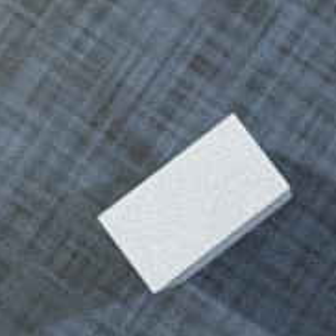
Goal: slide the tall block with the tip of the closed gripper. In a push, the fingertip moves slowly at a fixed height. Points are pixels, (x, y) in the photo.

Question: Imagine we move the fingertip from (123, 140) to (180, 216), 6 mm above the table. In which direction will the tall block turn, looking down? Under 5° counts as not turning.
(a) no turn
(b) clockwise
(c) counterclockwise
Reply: c
